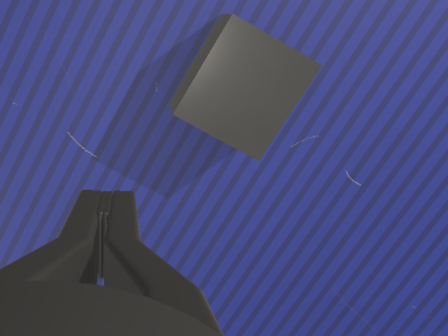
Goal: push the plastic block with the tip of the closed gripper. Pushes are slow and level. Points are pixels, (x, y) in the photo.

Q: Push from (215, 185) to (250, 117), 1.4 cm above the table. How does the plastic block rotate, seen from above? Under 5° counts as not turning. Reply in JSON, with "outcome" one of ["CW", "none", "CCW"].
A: {"outcome": "CCW"}
